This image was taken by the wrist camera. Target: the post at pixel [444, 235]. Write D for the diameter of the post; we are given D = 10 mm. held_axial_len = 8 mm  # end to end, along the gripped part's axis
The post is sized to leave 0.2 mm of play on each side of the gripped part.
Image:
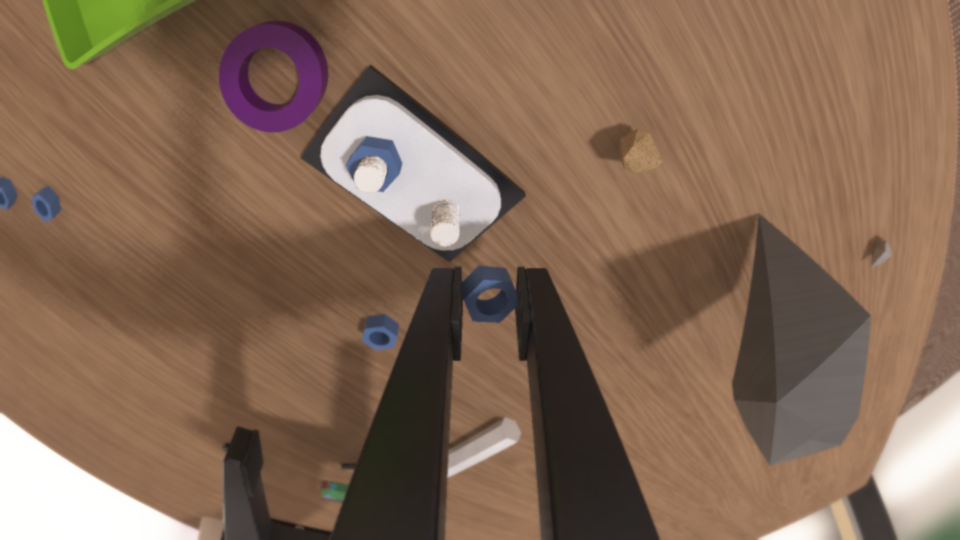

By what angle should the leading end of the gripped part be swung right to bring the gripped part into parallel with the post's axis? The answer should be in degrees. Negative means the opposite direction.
9.5
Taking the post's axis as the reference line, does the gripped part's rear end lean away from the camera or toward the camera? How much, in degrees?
7.3° toward
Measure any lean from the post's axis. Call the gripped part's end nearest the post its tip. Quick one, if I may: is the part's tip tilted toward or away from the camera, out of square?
Away
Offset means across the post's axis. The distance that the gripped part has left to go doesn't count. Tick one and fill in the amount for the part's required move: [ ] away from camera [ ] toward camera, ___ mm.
Toward camera, 10.0 mm
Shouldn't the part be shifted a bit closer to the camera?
Yes
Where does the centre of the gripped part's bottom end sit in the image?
[486, 286]
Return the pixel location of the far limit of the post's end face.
[445, 246]
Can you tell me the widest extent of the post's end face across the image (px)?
28
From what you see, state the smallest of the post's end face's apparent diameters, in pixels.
23
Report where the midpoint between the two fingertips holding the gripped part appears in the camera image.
[489, 286]
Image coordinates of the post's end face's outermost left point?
[430, 235]
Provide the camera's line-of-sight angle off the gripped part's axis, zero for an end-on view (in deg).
36.8
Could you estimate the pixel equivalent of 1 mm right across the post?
2.9
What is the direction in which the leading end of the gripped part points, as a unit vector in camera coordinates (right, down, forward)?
[-0.20, -0.53, 0.82]
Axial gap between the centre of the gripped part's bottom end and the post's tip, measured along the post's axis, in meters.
0.0150 m
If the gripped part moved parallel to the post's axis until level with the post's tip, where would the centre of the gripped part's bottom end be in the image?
[484, 258]
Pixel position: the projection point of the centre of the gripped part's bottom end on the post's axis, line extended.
[443, 263]
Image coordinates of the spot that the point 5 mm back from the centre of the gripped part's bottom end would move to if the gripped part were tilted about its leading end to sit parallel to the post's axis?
[487, 297]
